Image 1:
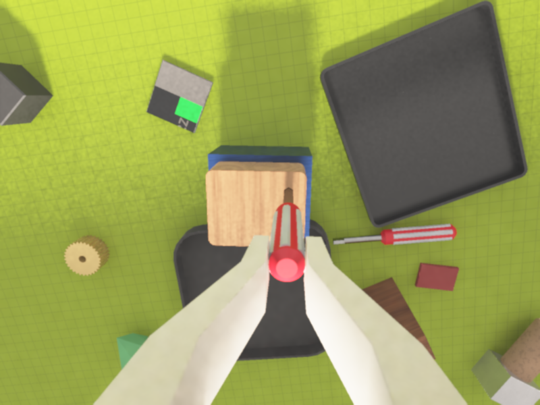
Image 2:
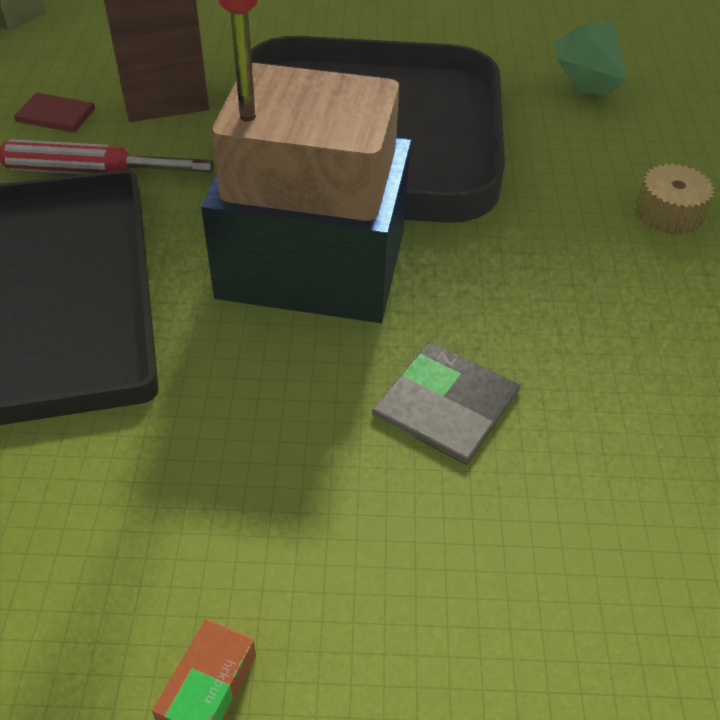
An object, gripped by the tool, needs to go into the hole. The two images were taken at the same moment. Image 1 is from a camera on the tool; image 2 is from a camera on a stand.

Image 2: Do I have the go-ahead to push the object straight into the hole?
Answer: Yes. It's lined up and straight, so push it straight in.
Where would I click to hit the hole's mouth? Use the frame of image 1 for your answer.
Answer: (288, 192)
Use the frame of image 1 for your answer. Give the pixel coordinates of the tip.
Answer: (288, 192)
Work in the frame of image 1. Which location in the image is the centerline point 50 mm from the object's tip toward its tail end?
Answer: (288, 217)
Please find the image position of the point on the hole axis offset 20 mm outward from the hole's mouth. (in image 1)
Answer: (288, 200)
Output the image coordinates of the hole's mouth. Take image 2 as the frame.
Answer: (247, 116)
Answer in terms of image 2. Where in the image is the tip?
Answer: (247, 114)
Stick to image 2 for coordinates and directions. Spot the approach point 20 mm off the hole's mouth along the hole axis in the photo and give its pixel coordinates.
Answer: (243, 70)
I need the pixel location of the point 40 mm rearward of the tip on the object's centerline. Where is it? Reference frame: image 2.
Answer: (239, 17)
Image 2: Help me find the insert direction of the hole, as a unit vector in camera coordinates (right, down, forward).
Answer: [-0.02, 0.66, 0.75]
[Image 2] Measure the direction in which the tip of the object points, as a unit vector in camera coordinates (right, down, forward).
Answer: [-0.02, 0.66, 0.75]
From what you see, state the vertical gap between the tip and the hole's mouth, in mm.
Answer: 1 mm
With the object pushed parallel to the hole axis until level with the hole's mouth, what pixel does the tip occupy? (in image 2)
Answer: (247, 116)
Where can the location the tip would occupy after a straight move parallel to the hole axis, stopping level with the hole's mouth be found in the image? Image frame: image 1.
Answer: (288, 192)
